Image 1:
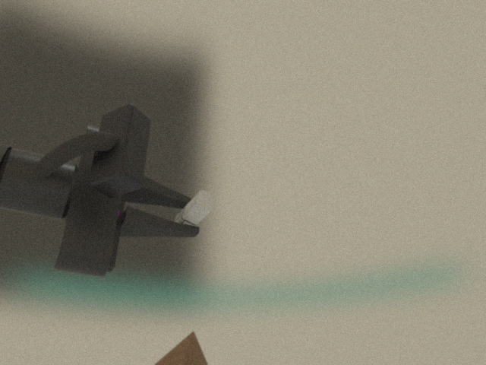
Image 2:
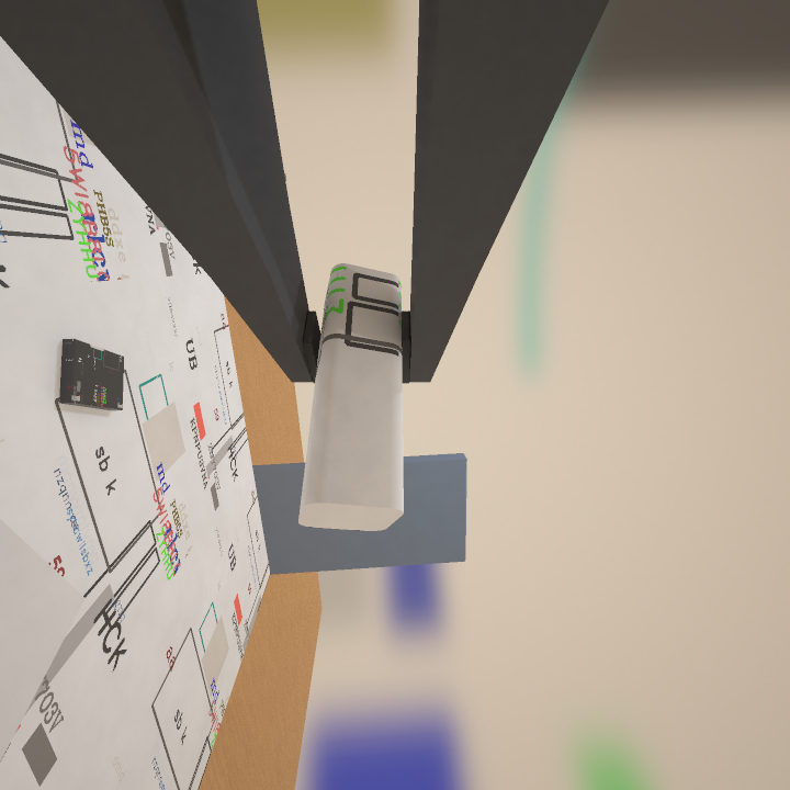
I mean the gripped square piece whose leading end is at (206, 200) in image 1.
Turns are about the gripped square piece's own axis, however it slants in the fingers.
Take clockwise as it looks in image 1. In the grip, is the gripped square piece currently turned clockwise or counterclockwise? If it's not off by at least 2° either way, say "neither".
clockwise
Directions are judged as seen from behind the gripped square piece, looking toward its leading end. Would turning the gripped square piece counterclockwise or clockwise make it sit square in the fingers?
clockwise
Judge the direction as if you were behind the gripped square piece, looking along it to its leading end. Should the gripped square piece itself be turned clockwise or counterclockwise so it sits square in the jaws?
clockwise
